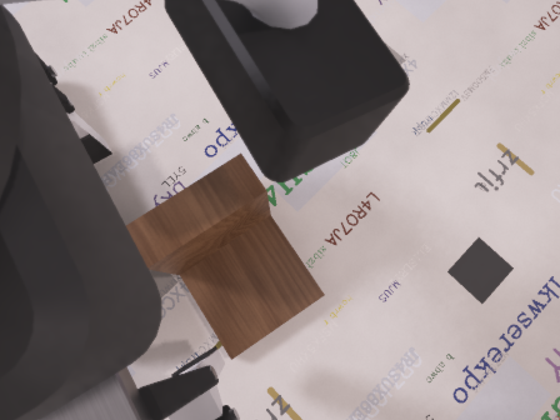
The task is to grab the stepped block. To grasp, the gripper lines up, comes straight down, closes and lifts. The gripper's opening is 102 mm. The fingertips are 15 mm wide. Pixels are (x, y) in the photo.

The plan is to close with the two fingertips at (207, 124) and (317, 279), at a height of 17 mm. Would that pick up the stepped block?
Yes
